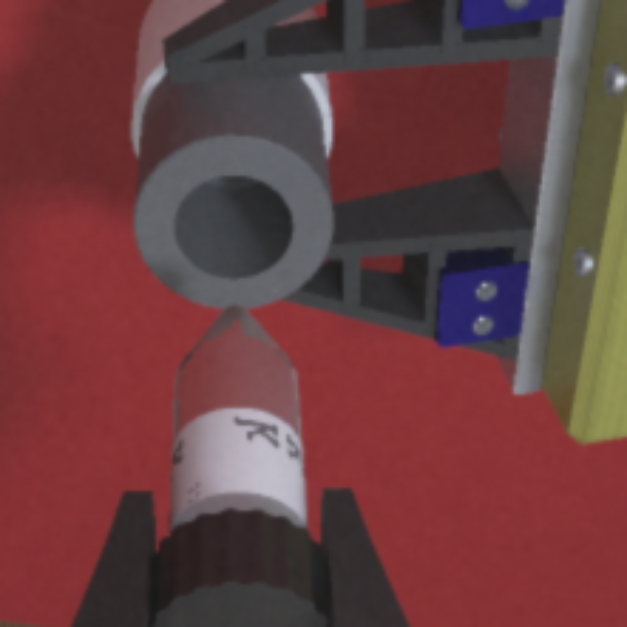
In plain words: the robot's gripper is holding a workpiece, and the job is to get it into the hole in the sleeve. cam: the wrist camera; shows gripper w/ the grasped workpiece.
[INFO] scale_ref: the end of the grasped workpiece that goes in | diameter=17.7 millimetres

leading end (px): (235,317)
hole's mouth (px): (233,228)
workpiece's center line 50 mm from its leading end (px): (238,560)
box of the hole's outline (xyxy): [174, 175, 292, 278]
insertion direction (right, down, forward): [-0.02, -0.75, 0.66]
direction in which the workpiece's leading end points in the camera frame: [-0.02, -0.75, 0.66]
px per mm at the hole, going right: 6.1

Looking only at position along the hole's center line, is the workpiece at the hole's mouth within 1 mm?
no
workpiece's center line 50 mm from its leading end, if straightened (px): (238,560)
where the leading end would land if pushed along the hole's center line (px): (233,228)
